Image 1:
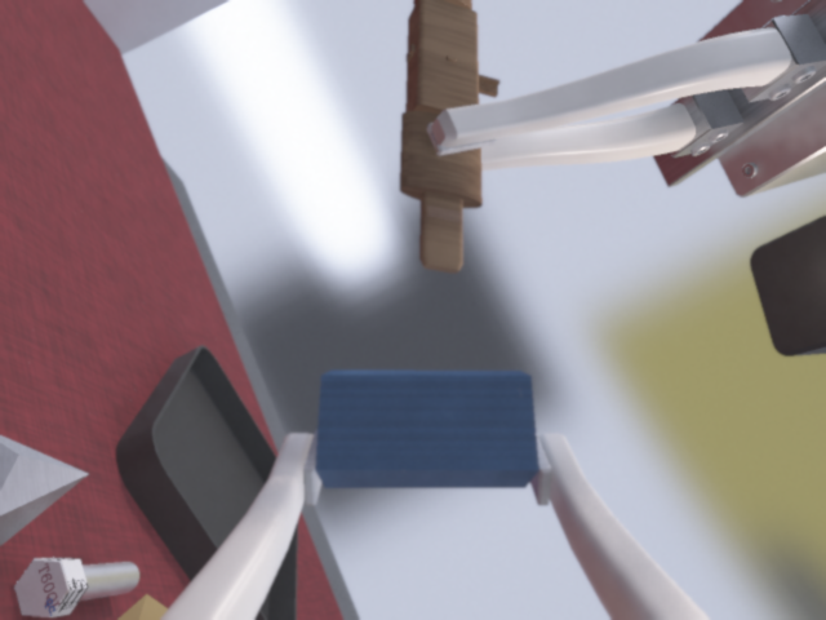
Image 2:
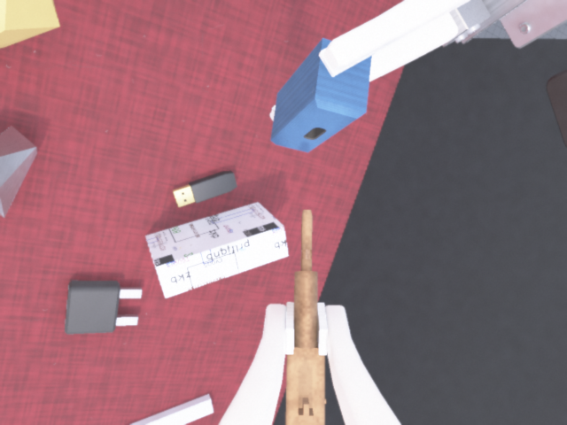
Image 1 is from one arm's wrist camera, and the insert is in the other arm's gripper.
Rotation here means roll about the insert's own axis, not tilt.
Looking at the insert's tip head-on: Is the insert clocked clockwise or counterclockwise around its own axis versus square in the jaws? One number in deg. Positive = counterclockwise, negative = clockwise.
0.0
